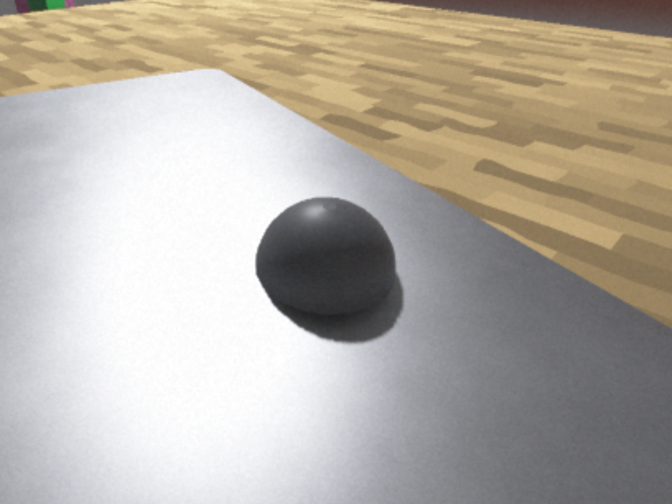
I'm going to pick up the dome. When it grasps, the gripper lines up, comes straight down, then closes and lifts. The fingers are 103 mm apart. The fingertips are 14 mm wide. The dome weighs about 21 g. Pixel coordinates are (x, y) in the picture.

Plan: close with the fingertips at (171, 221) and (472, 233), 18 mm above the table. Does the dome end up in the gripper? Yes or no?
No
